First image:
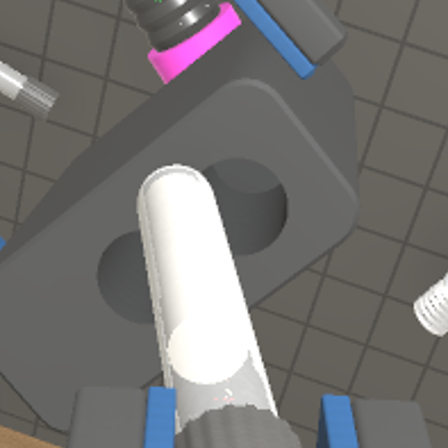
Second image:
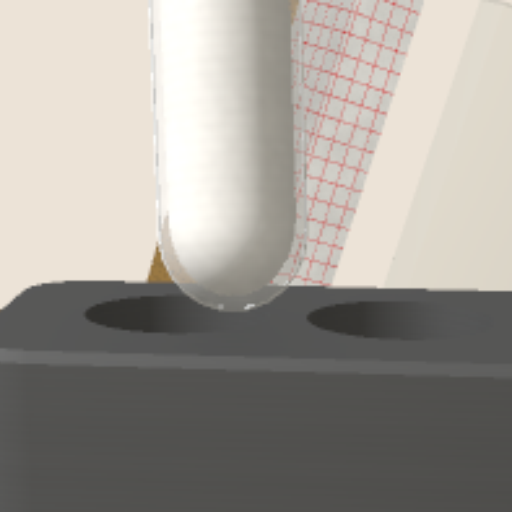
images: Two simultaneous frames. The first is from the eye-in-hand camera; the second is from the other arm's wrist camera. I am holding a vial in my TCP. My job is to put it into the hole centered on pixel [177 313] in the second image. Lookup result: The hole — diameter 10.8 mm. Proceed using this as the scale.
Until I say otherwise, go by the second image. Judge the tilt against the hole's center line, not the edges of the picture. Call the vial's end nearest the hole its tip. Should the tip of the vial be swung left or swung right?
It should be swung left.
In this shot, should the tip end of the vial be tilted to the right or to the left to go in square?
It should be tilted to the left.
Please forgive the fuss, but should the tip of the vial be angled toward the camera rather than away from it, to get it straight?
No
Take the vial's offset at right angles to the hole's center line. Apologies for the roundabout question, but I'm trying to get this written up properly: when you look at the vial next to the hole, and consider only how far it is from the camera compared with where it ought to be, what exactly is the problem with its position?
It's too close to the camera
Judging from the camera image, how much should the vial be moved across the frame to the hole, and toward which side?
3.2 mm toward the left
